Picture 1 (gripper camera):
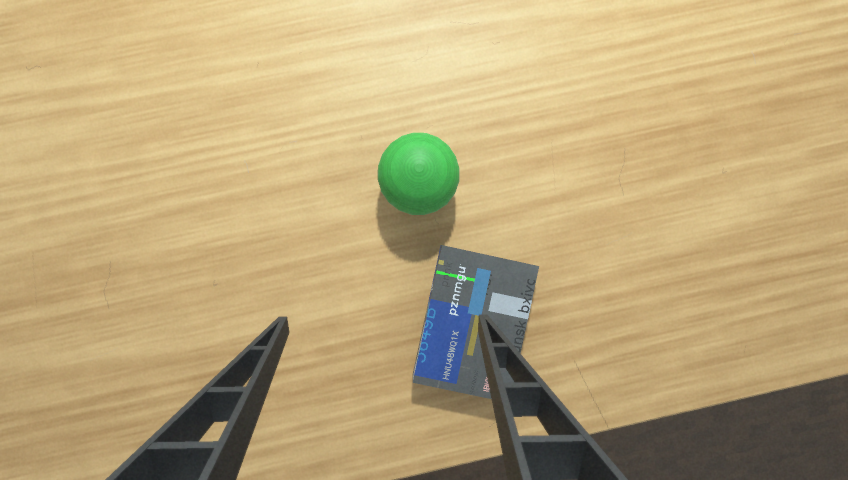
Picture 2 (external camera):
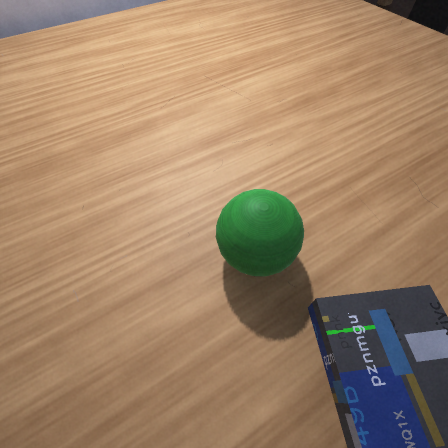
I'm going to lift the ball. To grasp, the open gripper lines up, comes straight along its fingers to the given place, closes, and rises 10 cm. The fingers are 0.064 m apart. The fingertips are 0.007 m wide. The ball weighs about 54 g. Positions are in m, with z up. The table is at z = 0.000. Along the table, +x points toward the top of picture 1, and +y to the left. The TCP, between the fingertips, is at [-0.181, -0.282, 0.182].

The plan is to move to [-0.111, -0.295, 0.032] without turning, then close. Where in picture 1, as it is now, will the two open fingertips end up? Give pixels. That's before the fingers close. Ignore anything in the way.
[368, 177] and [463, 176]

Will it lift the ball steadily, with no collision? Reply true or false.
true

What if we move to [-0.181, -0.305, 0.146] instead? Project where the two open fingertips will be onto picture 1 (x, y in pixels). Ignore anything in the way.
[367, 308] and [520, 306]

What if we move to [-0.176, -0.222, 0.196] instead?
[74, 316] and [287, 313]

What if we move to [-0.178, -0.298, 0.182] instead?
[334, 313] and [523, 311]

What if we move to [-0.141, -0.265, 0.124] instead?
[285, 214] and [422, 213]

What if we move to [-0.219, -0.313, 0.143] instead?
[386, 395] and [535, 393]

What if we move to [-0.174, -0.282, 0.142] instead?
[314, 290] and [464, 289]

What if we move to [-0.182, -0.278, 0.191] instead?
[266, 331] and [468, 328]

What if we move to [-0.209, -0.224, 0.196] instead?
[80, 426] and [294, 422]
